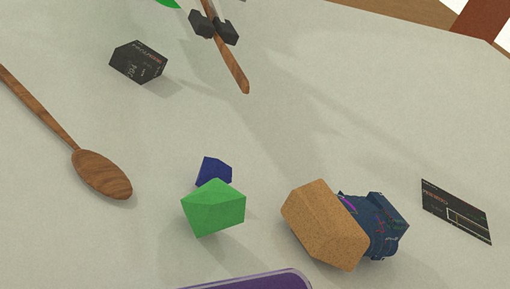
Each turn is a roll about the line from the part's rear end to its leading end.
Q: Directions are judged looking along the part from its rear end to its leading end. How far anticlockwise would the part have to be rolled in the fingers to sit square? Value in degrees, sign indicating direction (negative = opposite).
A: 19.7
